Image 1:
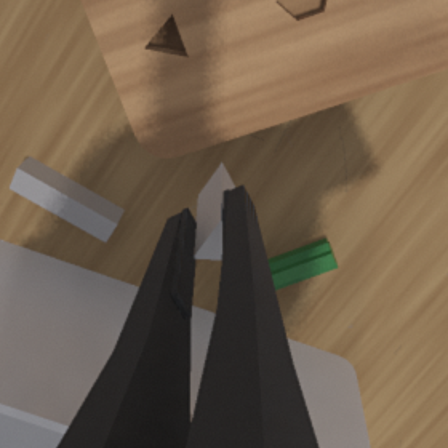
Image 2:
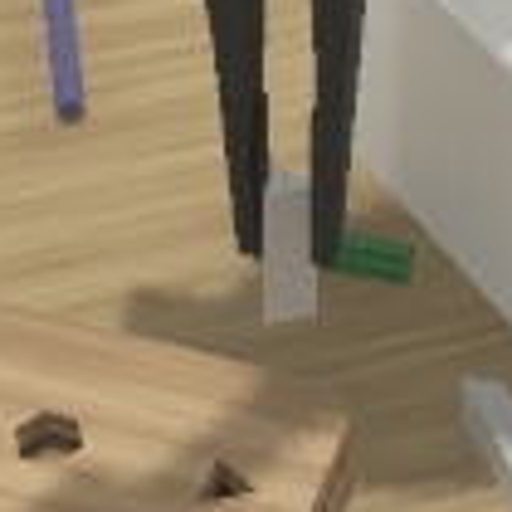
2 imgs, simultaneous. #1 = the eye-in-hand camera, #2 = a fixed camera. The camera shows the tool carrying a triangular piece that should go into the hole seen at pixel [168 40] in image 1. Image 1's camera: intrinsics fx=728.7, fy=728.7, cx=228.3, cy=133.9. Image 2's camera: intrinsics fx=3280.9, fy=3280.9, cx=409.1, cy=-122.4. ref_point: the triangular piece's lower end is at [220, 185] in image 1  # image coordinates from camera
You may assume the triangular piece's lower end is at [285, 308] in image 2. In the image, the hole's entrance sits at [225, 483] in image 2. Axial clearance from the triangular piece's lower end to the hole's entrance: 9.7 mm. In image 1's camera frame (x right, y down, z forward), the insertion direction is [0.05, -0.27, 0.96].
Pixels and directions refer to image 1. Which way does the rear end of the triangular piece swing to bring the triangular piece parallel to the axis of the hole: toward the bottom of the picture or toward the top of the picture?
up

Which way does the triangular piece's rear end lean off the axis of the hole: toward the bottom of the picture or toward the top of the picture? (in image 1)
down

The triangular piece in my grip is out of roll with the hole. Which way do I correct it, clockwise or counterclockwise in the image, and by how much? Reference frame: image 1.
Clockwise, by 6.7°.

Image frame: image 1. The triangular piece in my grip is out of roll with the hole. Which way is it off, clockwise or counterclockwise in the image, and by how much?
Counterclockwise, by 6.7°.

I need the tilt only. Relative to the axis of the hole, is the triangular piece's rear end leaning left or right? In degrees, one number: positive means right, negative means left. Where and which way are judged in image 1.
2.9

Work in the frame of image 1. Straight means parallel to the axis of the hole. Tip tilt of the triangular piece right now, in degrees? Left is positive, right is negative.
+2.9°

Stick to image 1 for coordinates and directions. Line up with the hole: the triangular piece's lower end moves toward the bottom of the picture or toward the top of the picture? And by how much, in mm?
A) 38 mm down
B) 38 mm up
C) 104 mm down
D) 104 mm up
B

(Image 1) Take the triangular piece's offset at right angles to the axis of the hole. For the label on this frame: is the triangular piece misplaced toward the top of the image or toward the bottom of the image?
Bottom

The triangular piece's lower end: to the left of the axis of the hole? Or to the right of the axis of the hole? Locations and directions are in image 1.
right
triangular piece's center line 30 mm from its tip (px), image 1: [219, 237]
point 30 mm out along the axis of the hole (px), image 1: [151, 59]
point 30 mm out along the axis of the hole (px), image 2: [221, 384]
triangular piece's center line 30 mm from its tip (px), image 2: [285, 199]
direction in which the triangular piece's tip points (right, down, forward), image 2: [-0.02, 0.83, 0.56]
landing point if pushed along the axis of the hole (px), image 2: [286, 339]
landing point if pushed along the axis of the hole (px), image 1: [222, 173]

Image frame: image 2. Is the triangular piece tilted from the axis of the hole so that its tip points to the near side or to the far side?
near side
